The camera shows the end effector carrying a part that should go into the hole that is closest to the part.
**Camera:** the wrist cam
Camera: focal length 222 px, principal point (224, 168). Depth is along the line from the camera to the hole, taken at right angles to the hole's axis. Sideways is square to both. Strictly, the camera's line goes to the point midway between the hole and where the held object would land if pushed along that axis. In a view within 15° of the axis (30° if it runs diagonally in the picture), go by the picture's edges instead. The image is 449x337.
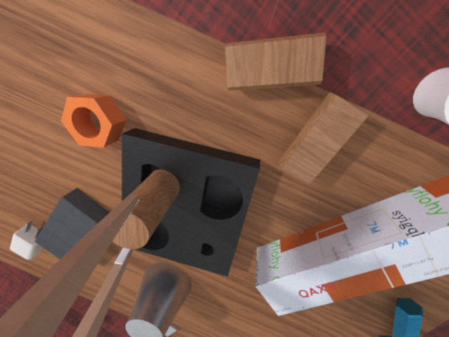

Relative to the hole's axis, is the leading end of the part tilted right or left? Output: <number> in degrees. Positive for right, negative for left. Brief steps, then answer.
Leading end at (163, 185)
50 mm back along its center line: (132, 222)
If it were straight, that would be at (129, 222)
The difference has a component of 2.0 px right
At about 1.61 px/mm, that's 2.0 / 1.61 = 1.2 mm
Its tail end leans asin(1.2 / 50) = 1° that way, so its leading end points left
=> -1
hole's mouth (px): (151, 180)
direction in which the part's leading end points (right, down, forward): [0.13, -0.40, 0.91]
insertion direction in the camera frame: [0.17, -0.40, 0.90]
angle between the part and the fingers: 7°
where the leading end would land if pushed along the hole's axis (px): (163, 184)
